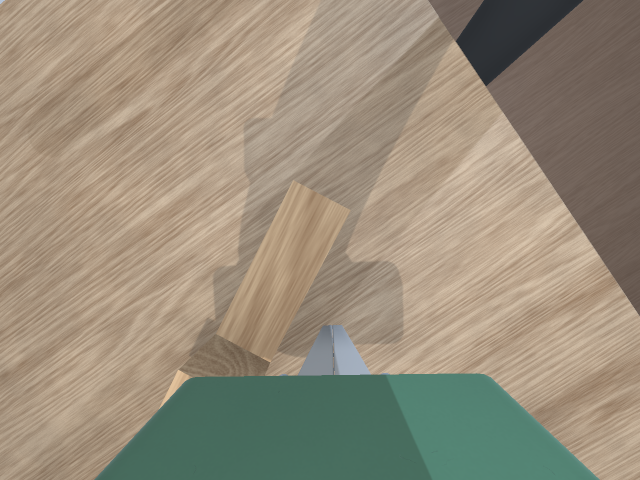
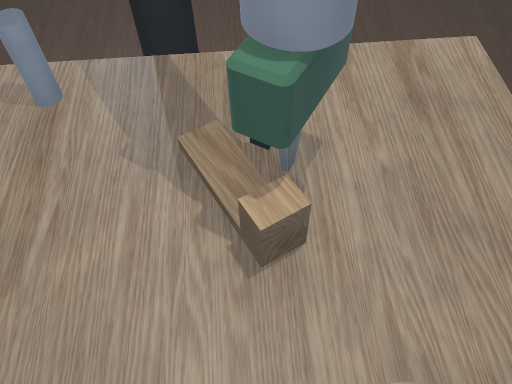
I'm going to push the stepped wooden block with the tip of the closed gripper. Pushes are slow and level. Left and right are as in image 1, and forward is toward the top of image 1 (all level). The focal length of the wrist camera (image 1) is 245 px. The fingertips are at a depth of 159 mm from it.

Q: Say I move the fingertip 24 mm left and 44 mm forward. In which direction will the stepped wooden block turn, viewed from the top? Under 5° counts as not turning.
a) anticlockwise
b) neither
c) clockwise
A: a
